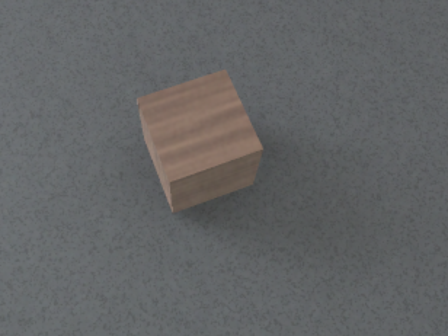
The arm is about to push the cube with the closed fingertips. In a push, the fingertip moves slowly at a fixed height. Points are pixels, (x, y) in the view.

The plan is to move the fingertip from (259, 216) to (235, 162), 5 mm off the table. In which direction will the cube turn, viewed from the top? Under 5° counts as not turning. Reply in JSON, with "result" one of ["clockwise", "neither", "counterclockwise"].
{"result": "counterclockwise"}
